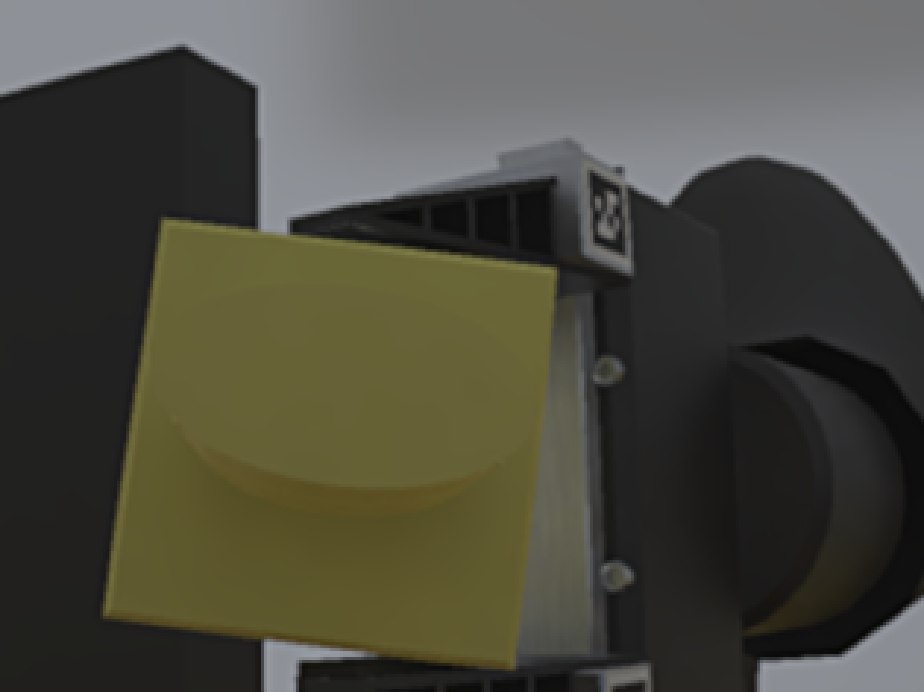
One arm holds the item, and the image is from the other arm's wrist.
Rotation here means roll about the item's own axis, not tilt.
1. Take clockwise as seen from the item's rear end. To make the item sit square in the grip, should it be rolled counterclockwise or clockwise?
Clockwise
